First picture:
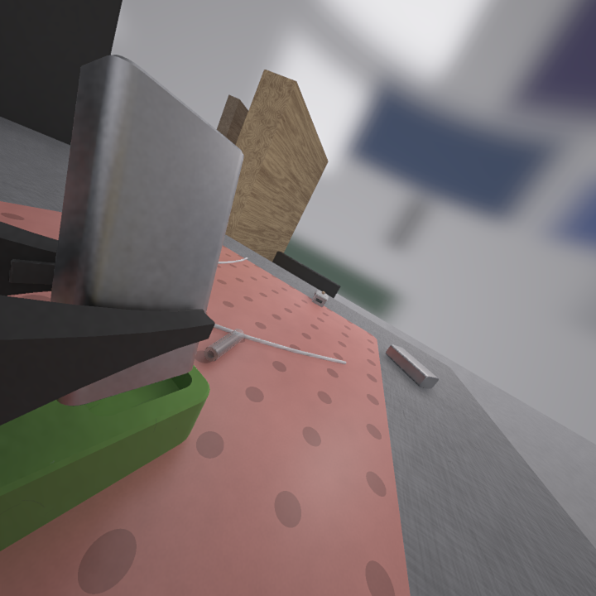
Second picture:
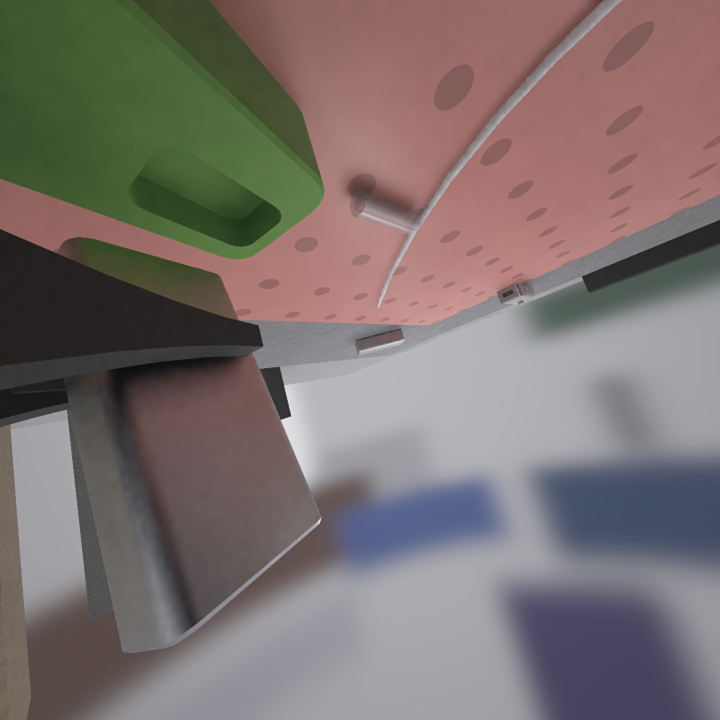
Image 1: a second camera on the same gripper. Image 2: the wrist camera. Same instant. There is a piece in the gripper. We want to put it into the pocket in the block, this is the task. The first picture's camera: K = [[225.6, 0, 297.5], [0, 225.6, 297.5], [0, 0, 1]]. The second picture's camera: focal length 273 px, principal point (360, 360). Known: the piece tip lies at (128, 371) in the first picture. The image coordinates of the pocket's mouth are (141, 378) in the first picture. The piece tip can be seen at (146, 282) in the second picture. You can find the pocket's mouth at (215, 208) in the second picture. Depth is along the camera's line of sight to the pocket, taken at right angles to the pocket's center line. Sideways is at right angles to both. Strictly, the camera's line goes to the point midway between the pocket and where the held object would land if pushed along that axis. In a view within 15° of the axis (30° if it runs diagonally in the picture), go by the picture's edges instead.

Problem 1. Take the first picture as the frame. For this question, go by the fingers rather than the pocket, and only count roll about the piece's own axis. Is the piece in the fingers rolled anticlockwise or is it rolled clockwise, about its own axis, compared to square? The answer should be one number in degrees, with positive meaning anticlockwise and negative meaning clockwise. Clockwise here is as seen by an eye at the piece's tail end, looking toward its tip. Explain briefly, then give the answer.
Across its tip, its midline runs from (53, 389) to (178, 359)
Square in the fingers, that would run from (53, 389) to (178, 359)
So it's rolled about 0°
Answer: 0

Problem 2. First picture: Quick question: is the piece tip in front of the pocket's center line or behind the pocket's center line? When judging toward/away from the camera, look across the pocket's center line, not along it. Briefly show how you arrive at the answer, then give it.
The first picture: tip at (128, 371), pocket at (141, 378)
The second picture: tip at (146, 282), pocket at (215, 208)
Let g be the gap along the axis, d the offset away from the first picture's camera, and s the offset to the right in the first picture
s ≈ -3.8 mm
In the first picture it looks 1.4 mm out along the axis: 0.72 g + 0.69 d + 0.02 s = 1.4
In the second picture it looks -16.7 mm across the axis (right is positive): 0.96 d + 0.28 s = -16.7
Solving: g = 17.7 mm, d = -16.3 mm
Answer: in front

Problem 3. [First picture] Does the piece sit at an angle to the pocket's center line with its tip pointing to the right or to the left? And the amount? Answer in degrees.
right, 7 degrees

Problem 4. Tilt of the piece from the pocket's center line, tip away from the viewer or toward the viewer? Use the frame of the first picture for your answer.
toward

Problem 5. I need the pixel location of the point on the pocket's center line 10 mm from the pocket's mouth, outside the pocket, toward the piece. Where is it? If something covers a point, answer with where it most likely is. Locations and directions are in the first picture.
(149, 355)

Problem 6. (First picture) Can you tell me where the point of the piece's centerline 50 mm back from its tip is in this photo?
(168, 167)

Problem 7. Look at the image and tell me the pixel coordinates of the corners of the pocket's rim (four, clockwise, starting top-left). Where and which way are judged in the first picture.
(70, 372), (171, 351), (197, 383), (94, 422)

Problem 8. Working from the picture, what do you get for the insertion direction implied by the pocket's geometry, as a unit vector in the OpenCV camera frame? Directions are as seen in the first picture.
[-0.46, 0.85, 0.26]

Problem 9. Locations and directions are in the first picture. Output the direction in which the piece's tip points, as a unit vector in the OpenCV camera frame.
[-0.29, 0.95, 0.15]

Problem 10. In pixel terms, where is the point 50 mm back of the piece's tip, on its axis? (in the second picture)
(222, 512)

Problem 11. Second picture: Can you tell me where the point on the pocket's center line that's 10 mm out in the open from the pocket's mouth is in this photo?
(223, 244)

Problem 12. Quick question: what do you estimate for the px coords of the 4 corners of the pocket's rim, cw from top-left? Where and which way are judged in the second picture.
(165, 136), (288, 215), (244, 250), (119, 200)

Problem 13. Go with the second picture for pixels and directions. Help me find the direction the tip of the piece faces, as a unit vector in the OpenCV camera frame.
[-0.45, -0.86, 0.24]

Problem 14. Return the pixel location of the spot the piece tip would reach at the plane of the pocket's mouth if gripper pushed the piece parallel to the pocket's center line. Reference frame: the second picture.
(134, 211)

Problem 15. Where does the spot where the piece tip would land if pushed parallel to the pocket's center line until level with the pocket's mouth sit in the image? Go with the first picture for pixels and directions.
(111, 420)
